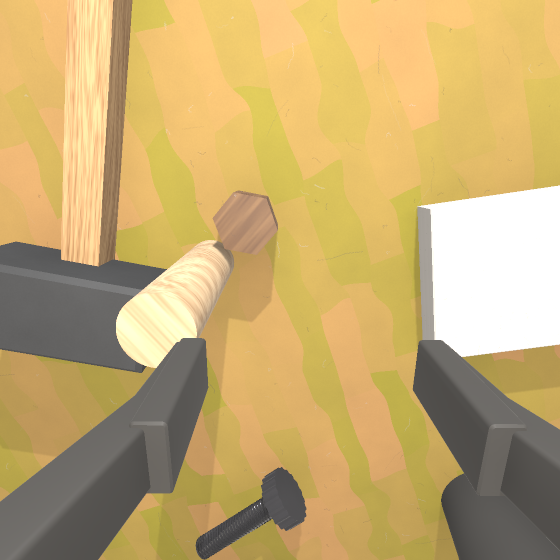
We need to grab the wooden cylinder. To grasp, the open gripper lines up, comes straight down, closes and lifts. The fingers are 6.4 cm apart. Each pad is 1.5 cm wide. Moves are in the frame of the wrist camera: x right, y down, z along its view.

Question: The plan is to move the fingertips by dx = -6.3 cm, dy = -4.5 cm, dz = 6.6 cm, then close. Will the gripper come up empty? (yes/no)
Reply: yes

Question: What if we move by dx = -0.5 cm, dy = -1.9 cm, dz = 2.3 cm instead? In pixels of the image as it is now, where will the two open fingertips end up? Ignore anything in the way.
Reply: [205, 298] and [377, 300]

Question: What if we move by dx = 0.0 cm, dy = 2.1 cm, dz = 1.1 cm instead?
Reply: [213, 420] and [403, 421]
